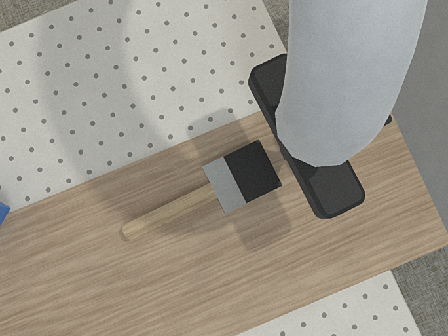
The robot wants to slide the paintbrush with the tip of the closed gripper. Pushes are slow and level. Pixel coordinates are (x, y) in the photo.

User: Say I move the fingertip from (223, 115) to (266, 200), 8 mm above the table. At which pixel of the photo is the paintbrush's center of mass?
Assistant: (215, 189)

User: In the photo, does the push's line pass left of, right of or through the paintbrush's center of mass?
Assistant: Right of it

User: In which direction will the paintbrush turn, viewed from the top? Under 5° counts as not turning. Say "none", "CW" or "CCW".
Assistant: CW
